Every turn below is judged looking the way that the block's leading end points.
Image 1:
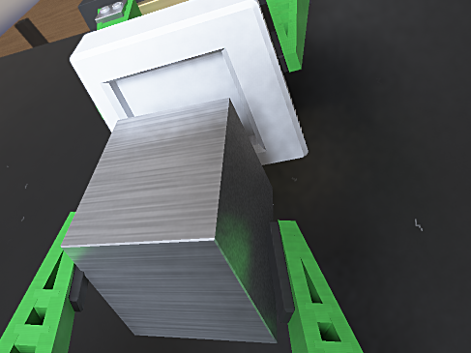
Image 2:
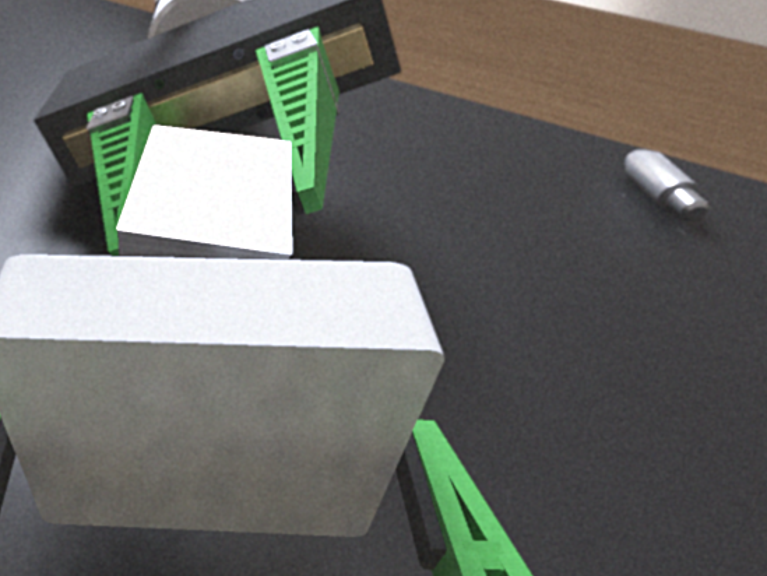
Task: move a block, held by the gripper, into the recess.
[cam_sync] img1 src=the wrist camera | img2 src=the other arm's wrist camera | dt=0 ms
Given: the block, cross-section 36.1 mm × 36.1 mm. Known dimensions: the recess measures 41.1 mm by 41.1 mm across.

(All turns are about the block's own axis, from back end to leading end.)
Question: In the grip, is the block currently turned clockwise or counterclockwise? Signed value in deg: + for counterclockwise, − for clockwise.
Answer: 25

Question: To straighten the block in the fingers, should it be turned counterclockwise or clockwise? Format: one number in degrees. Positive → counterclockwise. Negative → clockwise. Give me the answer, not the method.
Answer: -25
